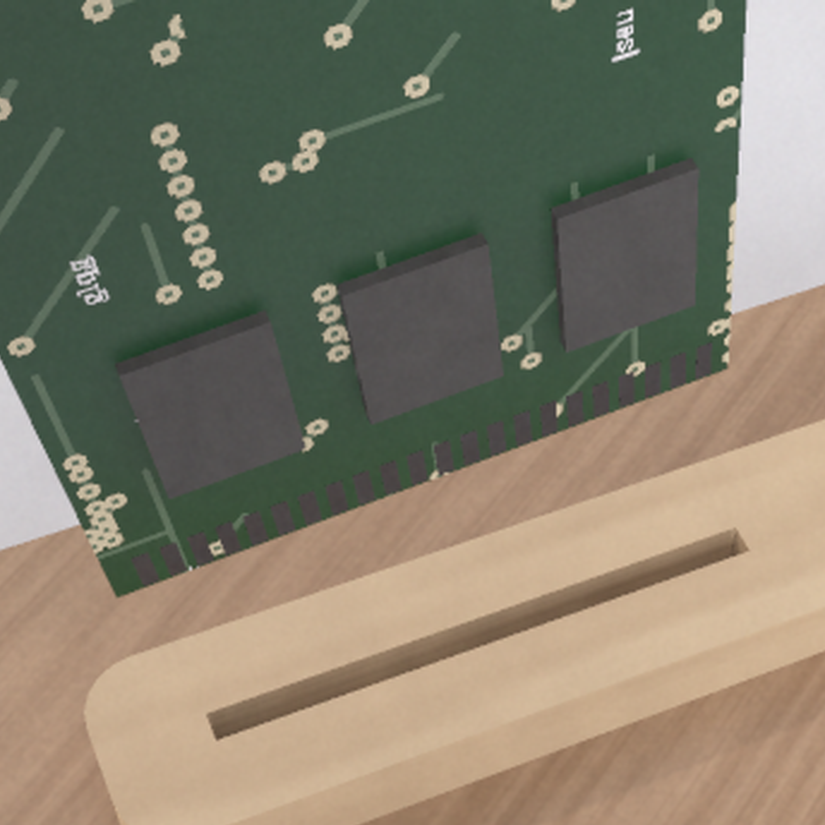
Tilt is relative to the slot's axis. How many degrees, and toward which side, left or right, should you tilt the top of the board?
5 degrees, right
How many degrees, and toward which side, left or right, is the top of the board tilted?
5 degrees, left
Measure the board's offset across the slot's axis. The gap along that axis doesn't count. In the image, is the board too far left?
Yes
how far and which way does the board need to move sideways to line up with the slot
4.5 mm right
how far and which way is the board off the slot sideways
4.5 mm left
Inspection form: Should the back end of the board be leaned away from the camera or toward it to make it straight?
The back end should be leaned 2° away from the camera.
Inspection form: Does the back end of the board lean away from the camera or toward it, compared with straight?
The back end leans 2° toward the camera.
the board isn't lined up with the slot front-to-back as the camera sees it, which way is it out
forward, toward the camera
